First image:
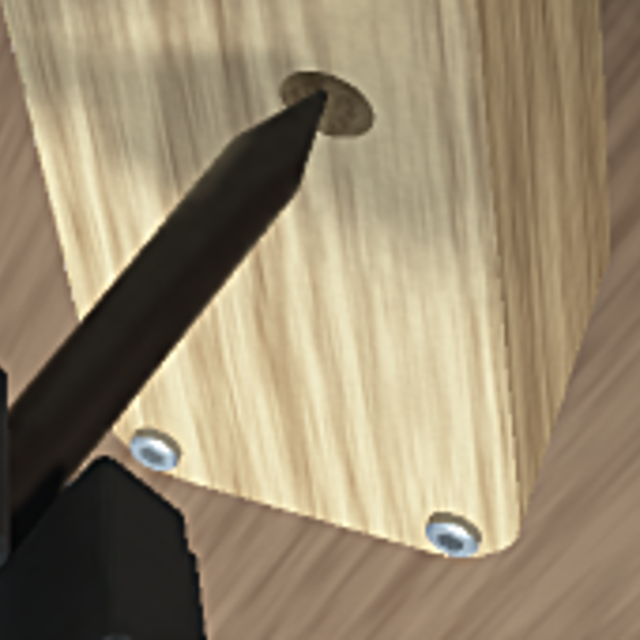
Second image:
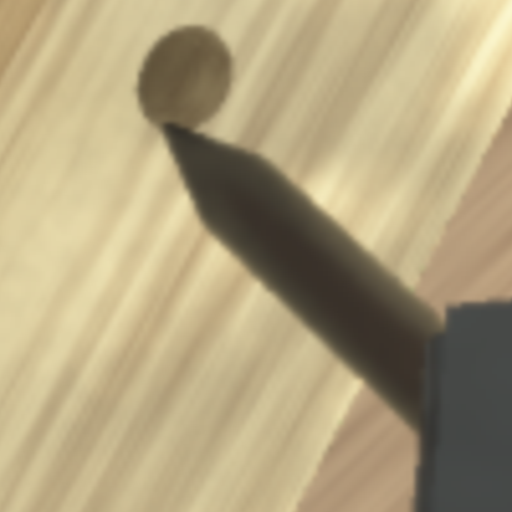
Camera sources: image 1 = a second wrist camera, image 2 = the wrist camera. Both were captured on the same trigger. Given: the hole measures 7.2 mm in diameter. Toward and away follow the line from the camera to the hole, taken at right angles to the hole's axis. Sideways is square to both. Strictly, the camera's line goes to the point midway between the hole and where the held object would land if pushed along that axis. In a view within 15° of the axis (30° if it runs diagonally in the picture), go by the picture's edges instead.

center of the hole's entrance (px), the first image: [326, 104]
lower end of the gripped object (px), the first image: [323, 93]
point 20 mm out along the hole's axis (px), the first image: [231, 324]
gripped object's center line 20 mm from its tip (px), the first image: [180, 269]
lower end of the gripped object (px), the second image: [166, 127]
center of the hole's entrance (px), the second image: [185, 79]
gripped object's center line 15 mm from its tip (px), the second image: [292, 246]
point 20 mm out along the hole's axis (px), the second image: [353, 169]
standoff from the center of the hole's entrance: 2 mm
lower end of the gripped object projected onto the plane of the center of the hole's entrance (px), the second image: [153, 120]
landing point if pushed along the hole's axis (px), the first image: [330, 77]
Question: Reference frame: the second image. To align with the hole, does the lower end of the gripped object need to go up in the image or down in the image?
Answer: up
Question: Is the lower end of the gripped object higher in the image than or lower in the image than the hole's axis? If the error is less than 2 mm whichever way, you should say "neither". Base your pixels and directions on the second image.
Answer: lower
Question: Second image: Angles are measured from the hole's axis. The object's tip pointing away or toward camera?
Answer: toward
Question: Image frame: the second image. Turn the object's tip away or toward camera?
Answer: away
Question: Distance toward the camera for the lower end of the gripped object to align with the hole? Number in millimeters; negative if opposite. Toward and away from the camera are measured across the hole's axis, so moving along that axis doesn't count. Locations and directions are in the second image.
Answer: -1
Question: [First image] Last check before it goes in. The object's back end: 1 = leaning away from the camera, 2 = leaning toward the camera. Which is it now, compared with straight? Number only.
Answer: 2
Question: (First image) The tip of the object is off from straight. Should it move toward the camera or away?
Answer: toward
